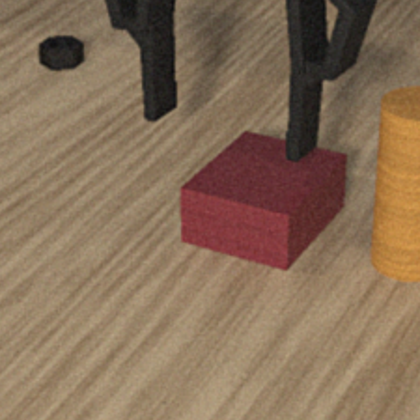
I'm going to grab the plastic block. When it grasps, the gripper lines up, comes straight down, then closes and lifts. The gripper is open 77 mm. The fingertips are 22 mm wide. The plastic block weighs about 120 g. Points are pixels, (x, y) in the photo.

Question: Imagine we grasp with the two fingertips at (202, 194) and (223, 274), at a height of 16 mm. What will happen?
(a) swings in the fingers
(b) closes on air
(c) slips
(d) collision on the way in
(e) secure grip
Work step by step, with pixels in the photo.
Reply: Way in: a finger hits the plastic block at (223, 167).
Answer: d
